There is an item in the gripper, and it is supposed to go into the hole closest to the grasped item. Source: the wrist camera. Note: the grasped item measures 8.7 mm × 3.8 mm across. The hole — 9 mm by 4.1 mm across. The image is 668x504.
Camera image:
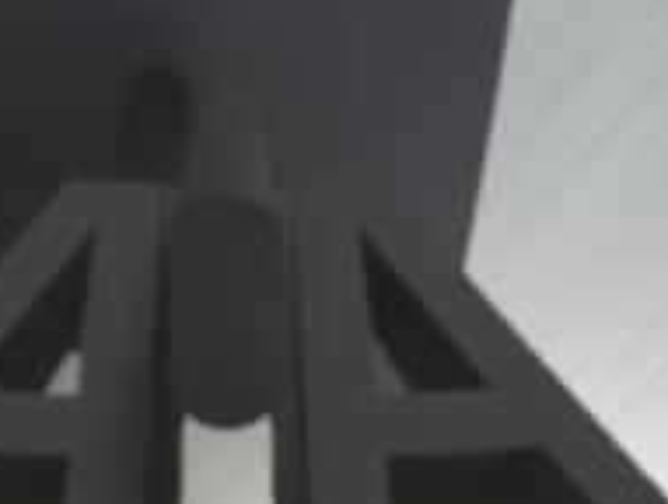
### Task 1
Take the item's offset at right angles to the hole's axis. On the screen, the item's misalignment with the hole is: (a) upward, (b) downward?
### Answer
(b) downward
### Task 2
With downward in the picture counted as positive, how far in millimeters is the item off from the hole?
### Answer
+1.7 mm
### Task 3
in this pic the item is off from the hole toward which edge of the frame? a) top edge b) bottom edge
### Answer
b
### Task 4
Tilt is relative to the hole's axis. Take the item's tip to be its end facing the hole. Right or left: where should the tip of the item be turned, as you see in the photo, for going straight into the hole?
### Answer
left
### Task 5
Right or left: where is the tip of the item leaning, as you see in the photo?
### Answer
right
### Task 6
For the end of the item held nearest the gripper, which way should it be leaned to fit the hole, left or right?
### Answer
right
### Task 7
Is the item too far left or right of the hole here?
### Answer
right
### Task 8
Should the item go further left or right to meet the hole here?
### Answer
left
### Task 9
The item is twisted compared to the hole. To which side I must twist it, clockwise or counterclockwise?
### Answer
Clockwise
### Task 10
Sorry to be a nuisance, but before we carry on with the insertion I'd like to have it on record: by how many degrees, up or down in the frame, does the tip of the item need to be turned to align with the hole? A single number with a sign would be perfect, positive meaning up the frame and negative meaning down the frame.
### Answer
-7°
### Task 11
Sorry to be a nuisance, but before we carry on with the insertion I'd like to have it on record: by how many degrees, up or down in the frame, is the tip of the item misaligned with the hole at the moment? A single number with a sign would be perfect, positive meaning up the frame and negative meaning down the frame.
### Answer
+7°
